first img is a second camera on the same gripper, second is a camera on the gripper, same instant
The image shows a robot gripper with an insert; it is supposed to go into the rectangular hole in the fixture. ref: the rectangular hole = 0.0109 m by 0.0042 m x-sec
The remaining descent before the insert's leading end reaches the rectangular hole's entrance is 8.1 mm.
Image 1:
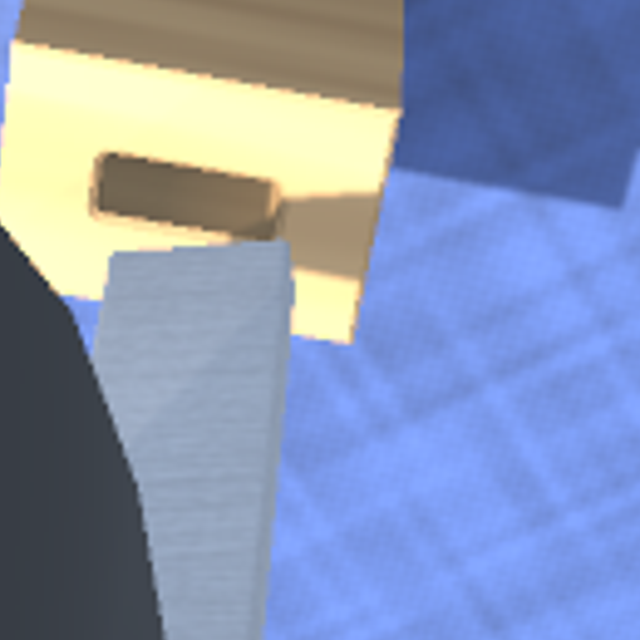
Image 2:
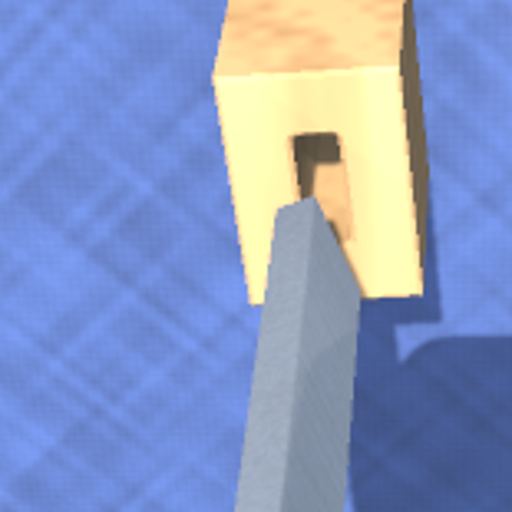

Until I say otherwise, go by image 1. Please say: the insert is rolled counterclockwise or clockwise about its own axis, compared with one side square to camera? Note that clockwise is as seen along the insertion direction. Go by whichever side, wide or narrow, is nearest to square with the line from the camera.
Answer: Counterclockwise
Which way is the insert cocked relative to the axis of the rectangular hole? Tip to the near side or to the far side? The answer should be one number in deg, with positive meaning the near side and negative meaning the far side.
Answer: 0
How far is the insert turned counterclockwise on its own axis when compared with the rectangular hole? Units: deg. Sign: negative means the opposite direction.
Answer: 16
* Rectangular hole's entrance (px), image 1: (188, 201)
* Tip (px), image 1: (202, 274)
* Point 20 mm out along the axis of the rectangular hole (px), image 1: (165, 381)
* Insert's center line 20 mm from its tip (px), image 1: (177, 463)
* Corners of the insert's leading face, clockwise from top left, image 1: (107, 251), (288, 239), (296, 297), (117, 309)
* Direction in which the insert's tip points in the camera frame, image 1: [0.02, -0.66, 0.75]
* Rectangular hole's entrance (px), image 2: (321, 192)
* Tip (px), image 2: (318, 253)
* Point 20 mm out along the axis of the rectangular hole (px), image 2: (307, 313)
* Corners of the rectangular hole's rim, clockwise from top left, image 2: (290, 138), (337, 135), (351, 244), (306, 247)
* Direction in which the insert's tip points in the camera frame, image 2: [0.00, -0.66, 0.75]
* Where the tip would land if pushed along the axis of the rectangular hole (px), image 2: (324, 206)
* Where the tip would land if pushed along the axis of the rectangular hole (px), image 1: (210, 204)
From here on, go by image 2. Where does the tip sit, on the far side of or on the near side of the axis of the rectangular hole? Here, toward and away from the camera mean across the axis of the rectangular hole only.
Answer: Far side
